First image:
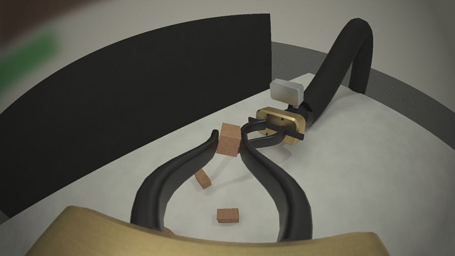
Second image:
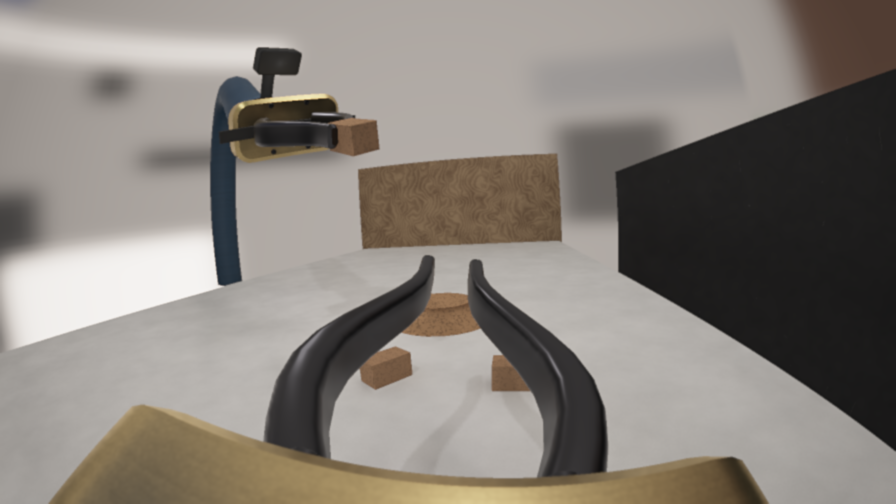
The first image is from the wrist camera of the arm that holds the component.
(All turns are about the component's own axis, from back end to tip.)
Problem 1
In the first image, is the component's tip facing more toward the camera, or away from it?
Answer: Away
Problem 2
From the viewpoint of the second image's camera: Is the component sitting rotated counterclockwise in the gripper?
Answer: Yes
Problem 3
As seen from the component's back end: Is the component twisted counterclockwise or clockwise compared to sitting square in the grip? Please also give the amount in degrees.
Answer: Clockwise, 7.1°
